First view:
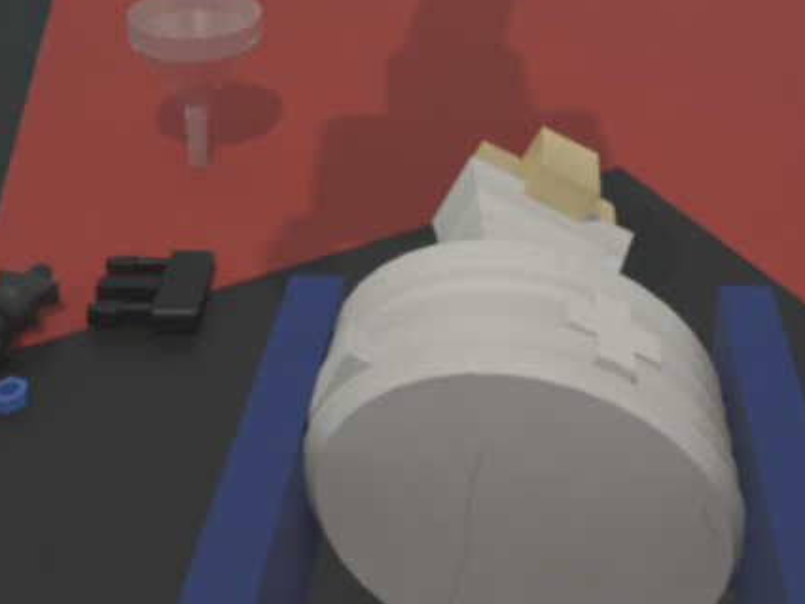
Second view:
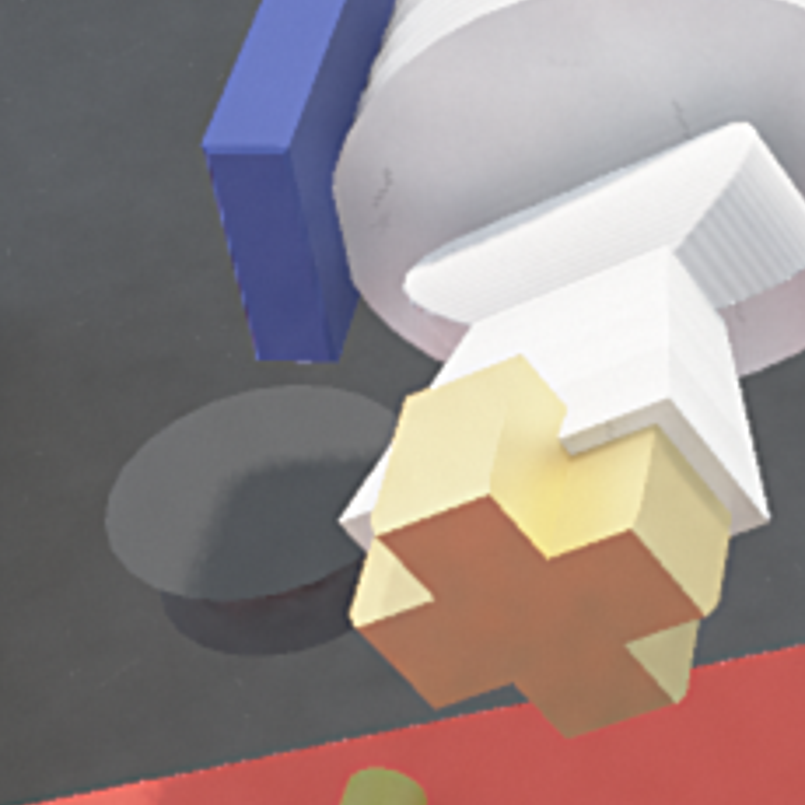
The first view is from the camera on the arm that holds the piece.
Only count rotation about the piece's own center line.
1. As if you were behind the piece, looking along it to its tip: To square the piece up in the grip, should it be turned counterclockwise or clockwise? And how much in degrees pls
counterclockwise, 27.6 degrees
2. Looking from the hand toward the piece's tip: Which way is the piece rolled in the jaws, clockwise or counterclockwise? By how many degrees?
clockwise, 27.6 degrees
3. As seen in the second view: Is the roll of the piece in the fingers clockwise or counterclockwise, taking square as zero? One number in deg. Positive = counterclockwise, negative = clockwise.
27.6
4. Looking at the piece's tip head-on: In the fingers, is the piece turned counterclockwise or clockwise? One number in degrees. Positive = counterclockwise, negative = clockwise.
27.6
